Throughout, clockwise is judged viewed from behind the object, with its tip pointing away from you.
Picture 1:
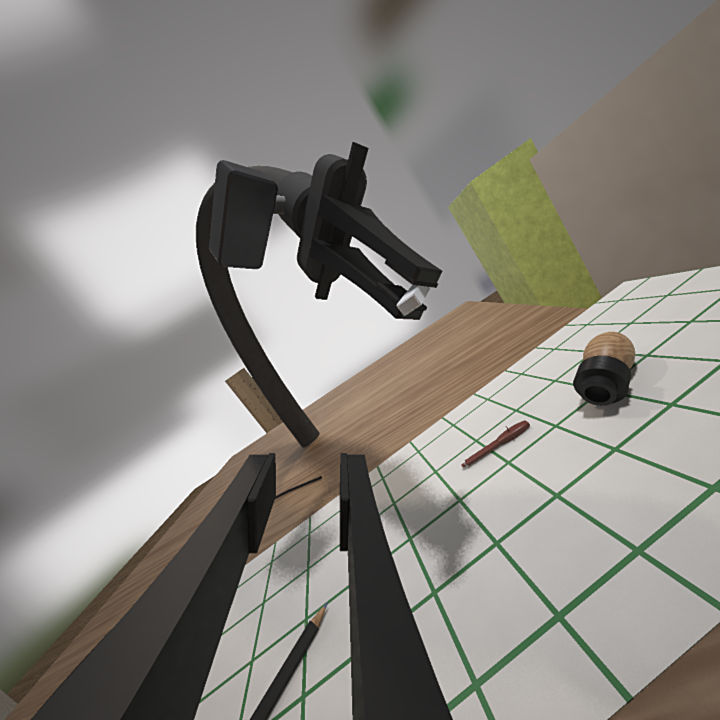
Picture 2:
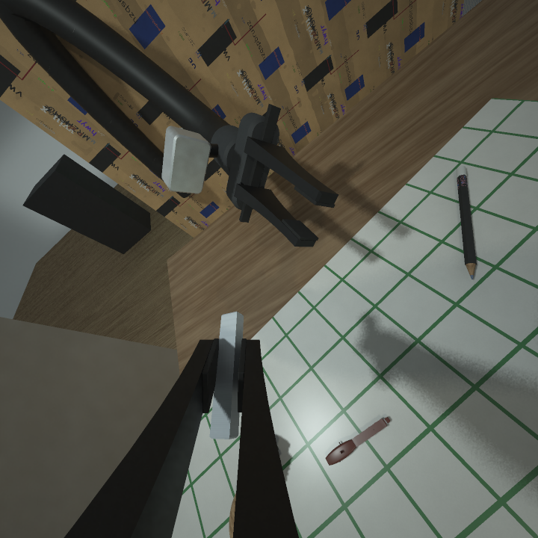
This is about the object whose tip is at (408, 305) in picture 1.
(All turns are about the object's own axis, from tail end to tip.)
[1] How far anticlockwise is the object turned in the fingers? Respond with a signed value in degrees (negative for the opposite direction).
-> 31
